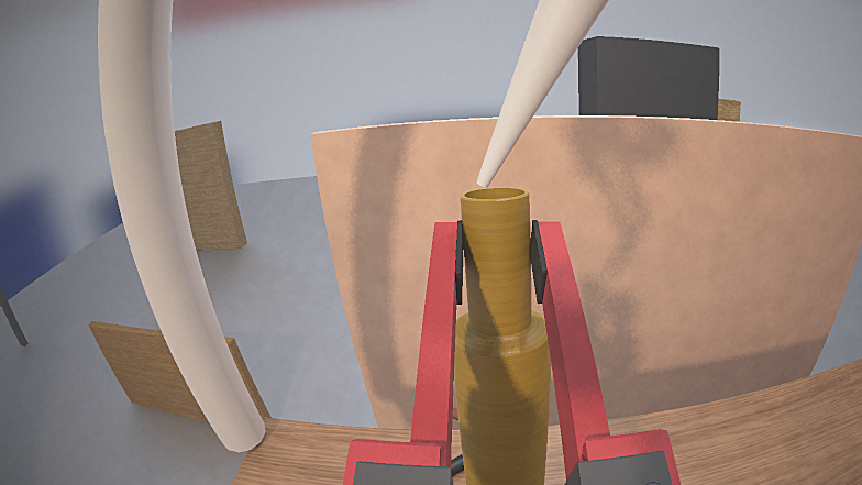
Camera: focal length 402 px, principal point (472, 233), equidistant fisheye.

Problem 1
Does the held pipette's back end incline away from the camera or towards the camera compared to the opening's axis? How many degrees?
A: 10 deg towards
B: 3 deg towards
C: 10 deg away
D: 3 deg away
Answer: A
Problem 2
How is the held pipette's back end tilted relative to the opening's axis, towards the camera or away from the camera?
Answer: Towards
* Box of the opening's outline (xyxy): [464, 188, 524, 199]
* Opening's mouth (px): (494, 193)
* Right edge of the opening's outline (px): (524, 191)
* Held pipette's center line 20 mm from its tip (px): (528, 89)
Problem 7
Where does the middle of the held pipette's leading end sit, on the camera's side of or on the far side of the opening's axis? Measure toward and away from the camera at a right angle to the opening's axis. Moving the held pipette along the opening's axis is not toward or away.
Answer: Camera's side
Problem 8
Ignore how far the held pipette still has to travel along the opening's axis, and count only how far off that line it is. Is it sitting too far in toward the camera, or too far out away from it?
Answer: Too far in toward the camera
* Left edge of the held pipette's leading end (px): (476, 182)
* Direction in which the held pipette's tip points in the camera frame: [-0.41, 0.82, 0.40]
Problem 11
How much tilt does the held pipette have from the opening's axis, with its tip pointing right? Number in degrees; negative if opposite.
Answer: -28
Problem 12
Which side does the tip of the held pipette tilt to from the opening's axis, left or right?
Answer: Left
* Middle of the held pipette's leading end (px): (482, 184)
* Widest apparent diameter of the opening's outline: 60 px
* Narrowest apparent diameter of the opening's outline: 11 px
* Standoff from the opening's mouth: 10.2 mm
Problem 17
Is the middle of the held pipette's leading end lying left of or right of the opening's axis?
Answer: Left
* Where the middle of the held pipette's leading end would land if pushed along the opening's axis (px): (485, 235)
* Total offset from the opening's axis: 46.6 mm
